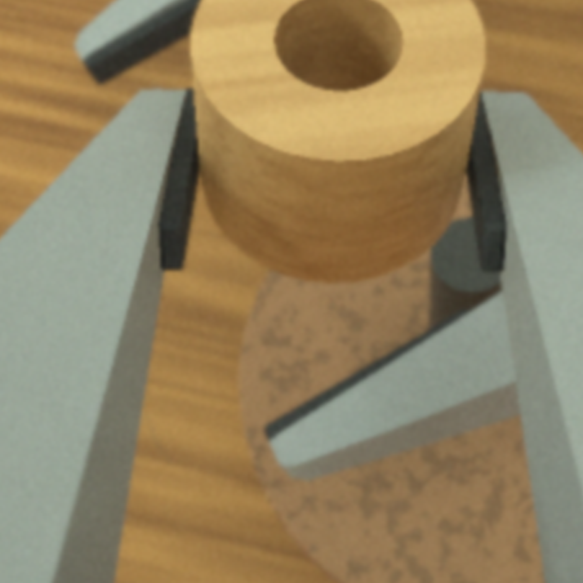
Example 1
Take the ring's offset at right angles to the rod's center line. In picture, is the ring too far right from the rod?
No

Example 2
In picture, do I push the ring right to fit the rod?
Yes

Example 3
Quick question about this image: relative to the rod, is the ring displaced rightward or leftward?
It's displaced leftward.

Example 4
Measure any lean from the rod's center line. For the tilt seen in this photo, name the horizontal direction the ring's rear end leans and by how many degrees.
Right, 4°

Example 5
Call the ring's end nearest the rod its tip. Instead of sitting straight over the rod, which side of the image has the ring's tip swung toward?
Left

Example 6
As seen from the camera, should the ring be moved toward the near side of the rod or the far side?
far

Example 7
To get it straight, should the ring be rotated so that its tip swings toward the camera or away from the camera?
Away from the camera
